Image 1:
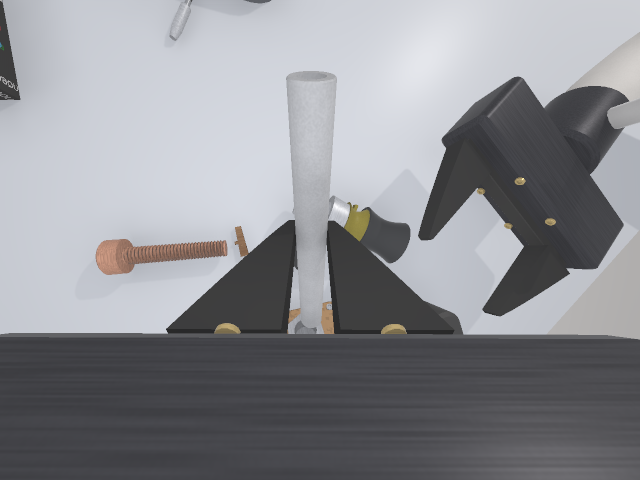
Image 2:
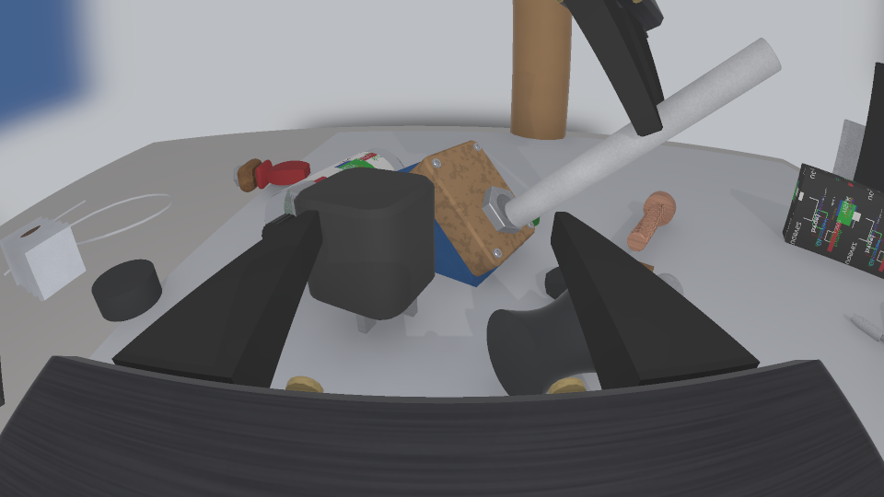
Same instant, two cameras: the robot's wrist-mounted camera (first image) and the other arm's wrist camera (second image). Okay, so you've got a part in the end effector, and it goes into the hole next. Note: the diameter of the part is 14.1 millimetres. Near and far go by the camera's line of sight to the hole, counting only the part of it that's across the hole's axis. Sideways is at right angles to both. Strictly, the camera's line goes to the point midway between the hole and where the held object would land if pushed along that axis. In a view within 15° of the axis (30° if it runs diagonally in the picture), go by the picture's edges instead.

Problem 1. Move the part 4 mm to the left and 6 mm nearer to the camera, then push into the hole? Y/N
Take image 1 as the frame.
Yes. It's already straight, so go ahead.
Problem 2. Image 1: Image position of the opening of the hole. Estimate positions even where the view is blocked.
(305, 329)
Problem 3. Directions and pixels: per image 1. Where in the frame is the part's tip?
(311, 318)
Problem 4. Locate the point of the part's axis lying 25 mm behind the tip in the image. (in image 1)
(311, 298)
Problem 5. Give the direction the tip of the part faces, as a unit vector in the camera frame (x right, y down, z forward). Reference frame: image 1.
[-0.01, 0.71, 0.71]
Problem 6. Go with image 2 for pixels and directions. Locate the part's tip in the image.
(515, 214)
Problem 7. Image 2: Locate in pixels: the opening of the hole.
(507, 207)
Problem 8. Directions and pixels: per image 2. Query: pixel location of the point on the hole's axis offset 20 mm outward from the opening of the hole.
(536, 188)
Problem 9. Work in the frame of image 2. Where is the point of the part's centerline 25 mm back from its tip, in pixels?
(553, 190)
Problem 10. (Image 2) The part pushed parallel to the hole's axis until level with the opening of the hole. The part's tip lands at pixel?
(508, 218)
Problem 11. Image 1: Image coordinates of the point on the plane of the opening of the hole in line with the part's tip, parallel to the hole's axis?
(311, 321)
